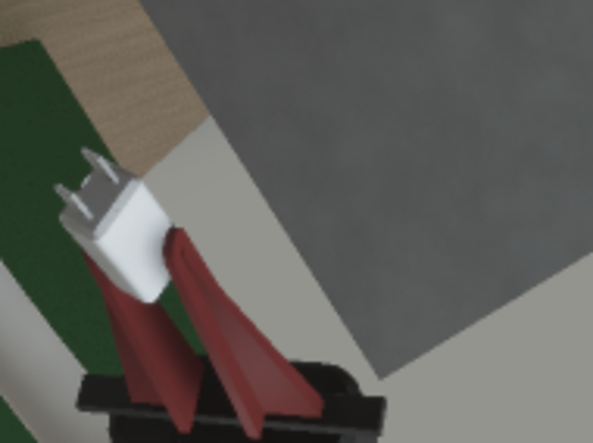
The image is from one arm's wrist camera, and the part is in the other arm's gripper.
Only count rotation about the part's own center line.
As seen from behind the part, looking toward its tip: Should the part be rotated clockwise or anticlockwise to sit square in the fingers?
Clockwise
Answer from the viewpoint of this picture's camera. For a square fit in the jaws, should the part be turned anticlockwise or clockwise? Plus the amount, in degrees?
25 degrees anticlockwise
